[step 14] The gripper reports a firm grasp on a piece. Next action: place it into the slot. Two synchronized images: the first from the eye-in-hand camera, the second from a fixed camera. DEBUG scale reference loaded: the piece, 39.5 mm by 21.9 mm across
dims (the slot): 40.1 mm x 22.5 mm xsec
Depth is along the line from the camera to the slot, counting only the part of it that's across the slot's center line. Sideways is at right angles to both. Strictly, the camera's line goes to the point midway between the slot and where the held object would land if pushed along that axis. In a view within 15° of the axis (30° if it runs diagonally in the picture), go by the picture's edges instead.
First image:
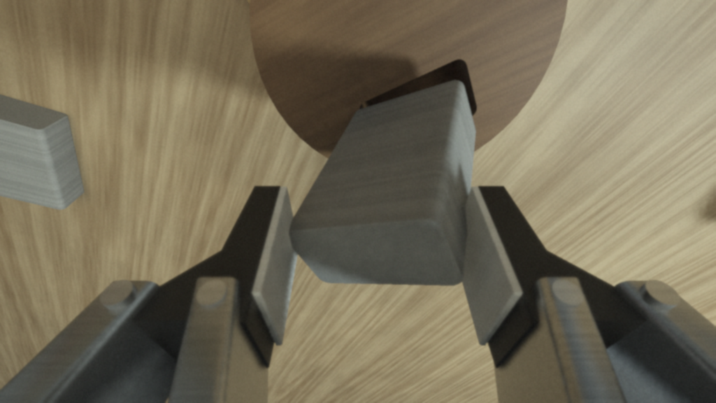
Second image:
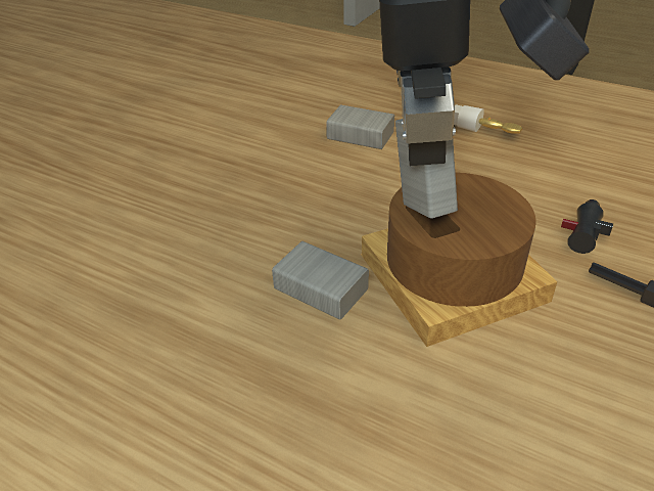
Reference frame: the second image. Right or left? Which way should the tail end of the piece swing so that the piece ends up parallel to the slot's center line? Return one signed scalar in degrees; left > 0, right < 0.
-10
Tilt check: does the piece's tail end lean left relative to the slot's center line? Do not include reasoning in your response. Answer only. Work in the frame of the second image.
yes
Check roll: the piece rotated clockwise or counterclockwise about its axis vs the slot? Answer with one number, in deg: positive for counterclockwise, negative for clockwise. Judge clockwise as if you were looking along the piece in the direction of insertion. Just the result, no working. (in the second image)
0
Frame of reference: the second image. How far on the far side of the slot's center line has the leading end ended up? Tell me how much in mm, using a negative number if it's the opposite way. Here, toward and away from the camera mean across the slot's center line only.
2.3
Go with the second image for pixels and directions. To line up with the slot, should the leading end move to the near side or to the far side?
near side
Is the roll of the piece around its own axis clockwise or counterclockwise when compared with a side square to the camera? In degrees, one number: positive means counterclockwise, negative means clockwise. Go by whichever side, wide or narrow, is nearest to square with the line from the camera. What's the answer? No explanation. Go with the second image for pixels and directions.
29
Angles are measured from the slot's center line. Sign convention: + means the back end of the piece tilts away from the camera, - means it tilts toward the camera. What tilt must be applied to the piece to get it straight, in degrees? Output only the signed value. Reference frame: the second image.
-16
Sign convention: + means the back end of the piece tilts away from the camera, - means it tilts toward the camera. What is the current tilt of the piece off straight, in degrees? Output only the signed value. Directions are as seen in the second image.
+16
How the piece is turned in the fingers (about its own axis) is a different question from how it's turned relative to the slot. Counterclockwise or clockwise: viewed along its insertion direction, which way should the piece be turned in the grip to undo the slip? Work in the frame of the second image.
It should be turned clockwise in the grip.
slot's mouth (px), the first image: (417,109)
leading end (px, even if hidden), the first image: (413,123)
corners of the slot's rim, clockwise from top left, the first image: (356,105), (464,55), (478,114), (379,154)
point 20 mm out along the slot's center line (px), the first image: (427,134)
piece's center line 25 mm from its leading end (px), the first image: (398,166)
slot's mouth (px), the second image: (432,218)
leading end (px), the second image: (429,207)
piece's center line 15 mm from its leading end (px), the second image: (428,186)
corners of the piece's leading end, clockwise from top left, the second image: (403,204), (428,197), (458,211), (430,218)
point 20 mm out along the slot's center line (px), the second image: (434,194)
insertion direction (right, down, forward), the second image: [0.03, 0.76, 0.64]
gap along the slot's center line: 7.0 mm
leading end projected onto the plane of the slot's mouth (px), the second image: (428,215)
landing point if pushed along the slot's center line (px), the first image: (410,114)
